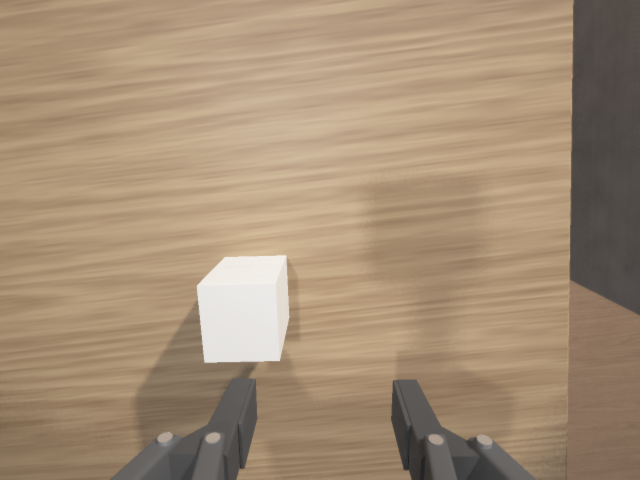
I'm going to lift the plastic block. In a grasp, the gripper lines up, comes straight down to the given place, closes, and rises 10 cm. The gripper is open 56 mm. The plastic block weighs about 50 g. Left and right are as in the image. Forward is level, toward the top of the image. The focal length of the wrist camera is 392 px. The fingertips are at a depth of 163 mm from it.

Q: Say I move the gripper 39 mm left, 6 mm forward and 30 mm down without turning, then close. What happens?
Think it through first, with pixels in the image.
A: Open fingertips: (187, 349) and (301, 350)
Their height above the table: 29 mm
Way in: clear.
The fingers overlap it by 19 mm from their tips.
Width at the pads: 32 mm
Once gripped, the pads press on it head-on.
Weight: about 50 g
Center of mass: (249, 303), 17 mm horizontally from the middle of where it's gripped
The pads can hold that.
Answer: It's held firmly, and lifts cleanly.
